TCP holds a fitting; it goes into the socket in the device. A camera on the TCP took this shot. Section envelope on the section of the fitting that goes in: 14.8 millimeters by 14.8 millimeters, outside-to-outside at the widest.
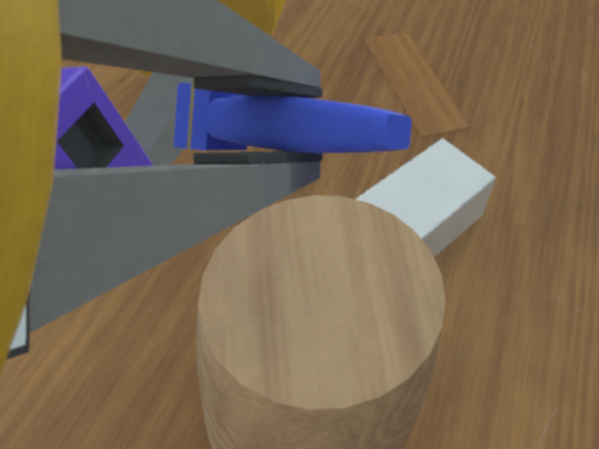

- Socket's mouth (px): (92, 143)
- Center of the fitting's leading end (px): (197, 116)
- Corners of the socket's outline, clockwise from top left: (94, 101), (124, 145), (91, 186), (56, 141)
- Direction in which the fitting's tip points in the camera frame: [-0.93, -0.07, 0.36]
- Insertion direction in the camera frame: [-0.96, 0.02, 0.29]
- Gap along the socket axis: 32 mm
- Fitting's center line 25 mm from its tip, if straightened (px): (290, 113)
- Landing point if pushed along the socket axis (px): (91, 120)
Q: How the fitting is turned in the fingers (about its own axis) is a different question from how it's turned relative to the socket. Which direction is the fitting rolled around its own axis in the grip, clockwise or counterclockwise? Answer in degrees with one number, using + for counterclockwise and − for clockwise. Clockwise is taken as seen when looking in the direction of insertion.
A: 0
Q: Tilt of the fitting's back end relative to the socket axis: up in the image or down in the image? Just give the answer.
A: Down
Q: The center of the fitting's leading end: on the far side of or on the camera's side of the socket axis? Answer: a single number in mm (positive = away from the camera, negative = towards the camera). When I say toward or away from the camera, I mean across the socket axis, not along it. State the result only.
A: 0
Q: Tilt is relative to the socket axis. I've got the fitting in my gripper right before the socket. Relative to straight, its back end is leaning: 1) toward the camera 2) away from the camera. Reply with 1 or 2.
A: 1
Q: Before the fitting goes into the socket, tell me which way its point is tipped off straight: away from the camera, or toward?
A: Away
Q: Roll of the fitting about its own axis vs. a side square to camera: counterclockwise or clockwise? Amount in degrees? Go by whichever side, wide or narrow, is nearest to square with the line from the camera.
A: 1° counterclockwise
